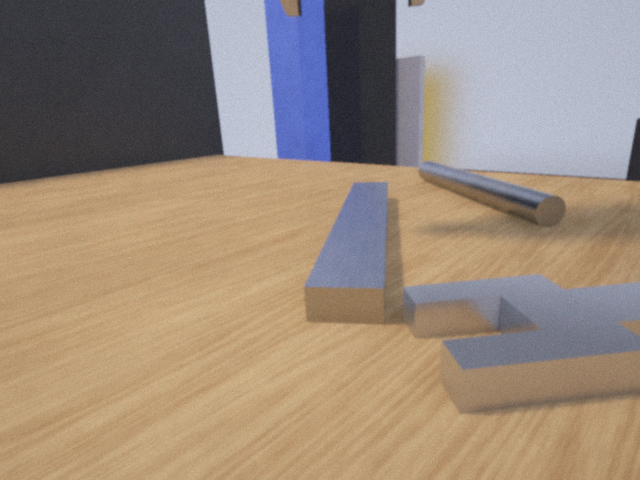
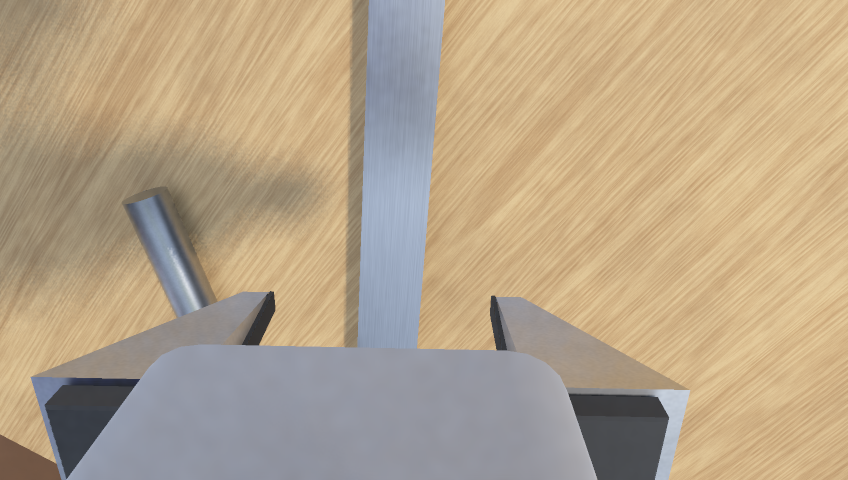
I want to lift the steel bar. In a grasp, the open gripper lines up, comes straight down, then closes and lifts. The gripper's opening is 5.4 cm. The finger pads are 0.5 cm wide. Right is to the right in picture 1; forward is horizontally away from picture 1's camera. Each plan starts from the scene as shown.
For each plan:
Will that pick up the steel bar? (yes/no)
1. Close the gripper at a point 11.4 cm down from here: yes
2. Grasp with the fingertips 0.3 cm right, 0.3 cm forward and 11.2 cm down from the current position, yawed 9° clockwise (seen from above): yes
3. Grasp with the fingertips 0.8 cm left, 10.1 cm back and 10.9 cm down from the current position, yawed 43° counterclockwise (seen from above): no
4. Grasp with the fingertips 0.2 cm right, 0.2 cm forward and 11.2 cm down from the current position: yes
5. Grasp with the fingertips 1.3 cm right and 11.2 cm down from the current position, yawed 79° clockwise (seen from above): no
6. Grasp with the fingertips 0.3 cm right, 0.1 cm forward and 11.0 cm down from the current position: yes
